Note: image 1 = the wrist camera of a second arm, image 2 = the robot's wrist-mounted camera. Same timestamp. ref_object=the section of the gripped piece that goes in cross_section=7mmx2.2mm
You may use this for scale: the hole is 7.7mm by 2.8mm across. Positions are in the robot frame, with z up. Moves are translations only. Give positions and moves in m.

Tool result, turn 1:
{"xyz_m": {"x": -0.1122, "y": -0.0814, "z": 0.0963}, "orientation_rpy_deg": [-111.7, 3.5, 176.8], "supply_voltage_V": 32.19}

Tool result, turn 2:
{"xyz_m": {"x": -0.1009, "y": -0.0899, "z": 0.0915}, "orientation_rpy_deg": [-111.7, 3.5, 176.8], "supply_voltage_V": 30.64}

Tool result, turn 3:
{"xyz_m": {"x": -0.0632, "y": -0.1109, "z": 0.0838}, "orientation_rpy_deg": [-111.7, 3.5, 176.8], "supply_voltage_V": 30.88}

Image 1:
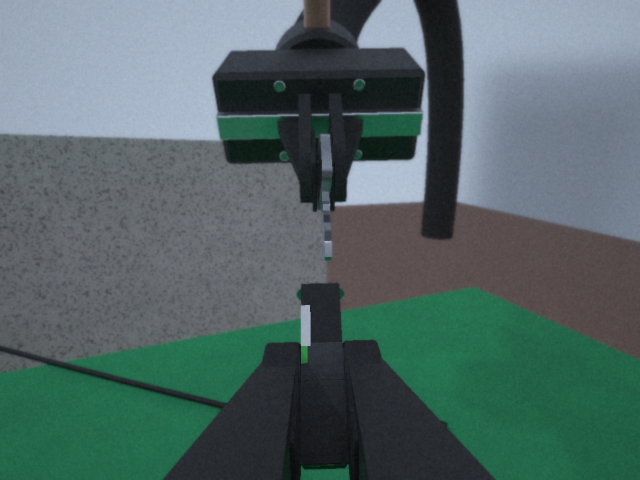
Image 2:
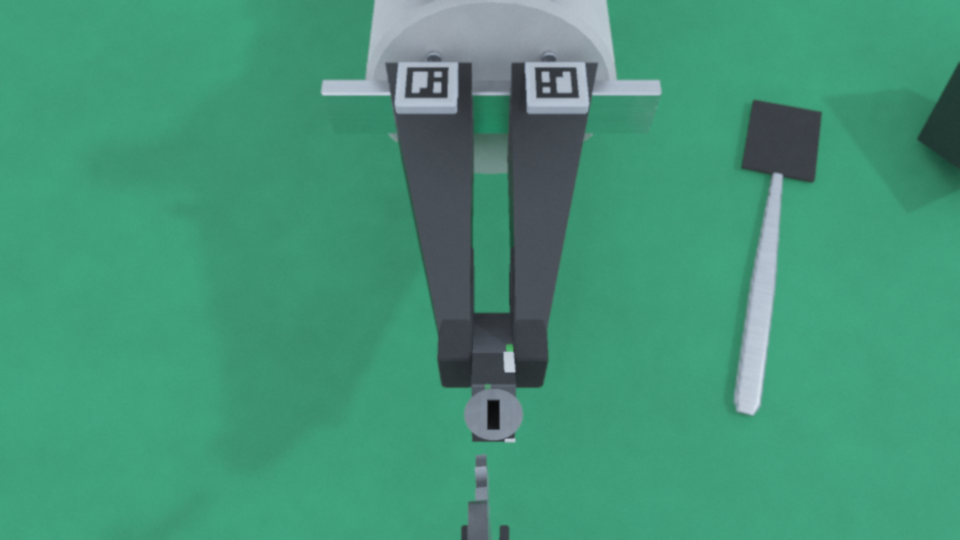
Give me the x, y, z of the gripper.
{"x": -0.0632, "y": -0.1109, "z": 0.0838}

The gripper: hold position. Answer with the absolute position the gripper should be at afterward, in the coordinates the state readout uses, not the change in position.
{"x": -0.0632, "y": -0.1109, "z": 0.0838}
